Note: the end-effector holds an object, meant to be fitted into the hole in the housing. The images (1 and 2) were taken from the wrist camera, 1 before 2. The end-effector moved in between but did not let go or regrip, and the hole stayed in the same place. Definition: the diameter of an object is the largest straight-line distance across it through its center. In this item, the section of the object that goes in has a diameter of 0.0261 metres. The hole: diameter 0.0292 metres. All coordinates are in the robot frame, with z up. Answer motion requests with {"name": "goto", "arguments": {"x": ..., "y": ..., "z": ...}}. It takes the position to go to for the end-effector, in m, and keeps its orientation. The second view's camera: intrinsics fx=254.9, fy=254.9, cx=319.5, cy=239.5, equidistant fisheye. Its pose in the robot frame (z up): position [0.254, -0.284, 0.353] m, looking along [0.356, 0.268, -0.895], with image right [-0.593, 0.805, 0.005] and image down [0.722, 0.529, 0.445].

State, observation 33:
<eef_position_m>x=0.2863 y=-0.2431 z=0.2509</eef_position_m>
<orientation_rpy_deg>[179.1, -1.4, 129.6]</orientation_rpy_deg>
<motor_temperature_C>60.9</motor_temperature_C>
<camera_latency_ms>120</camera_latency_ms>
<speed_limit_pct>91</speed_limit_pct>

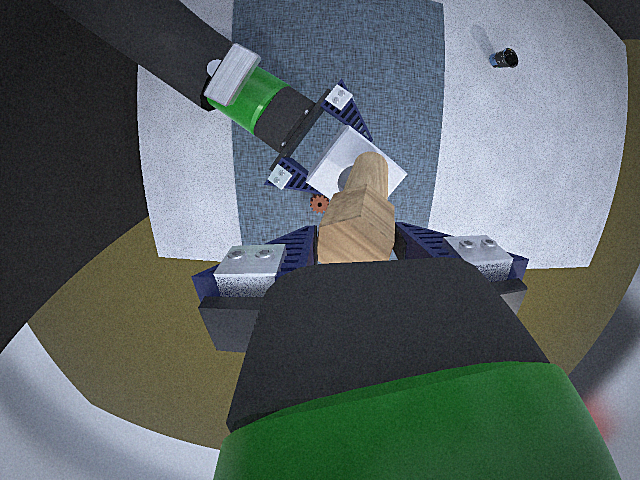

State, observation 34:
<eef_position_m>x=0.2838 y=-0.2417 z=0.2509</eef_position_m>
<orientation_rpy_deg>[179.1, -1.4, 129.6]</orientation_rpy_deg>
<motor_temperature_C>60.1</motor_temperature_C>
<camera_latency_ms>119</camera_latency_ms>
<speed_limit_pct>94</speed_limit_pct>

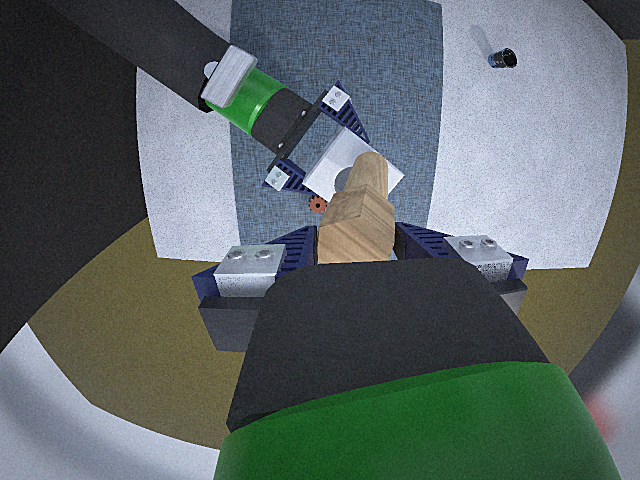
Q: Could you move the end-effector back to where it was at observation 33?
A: {"name": "goto", "arguments": {"x": 0.2863, "y": -0.2431, "z": 0.2509}}
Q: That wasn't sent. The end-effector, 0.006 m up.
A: {"name": "goto", "arguments": {"x": 0.2838, "y": -0.2417, "z": 0.2569}}
